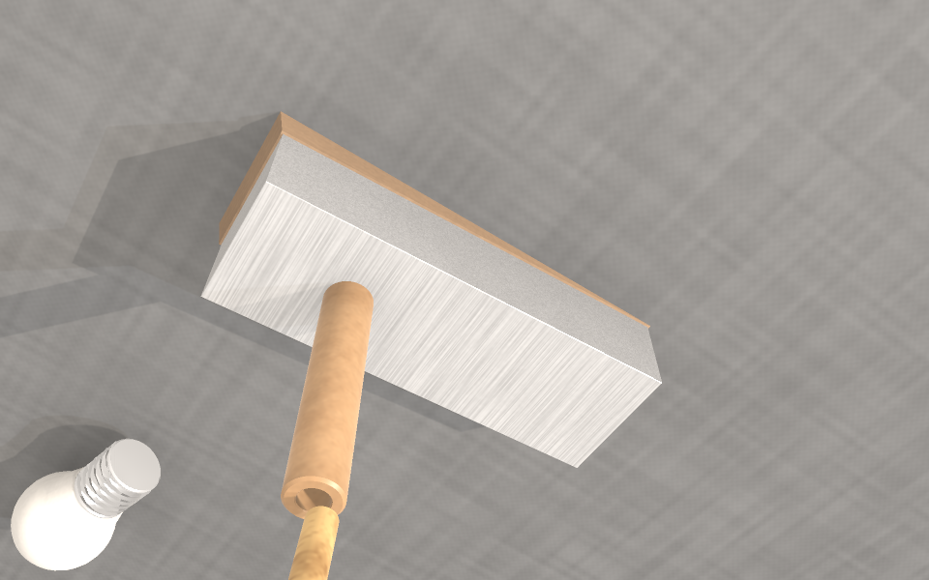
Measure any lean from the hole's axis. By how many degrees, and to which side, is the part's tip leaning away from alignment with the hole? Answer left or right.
3 degrees, right

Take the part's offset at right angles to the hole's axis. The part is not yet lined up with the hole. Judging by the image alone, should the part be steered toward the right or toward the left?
Toward the left

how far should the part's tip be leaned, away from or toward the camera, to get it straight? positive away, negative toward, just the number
-13°
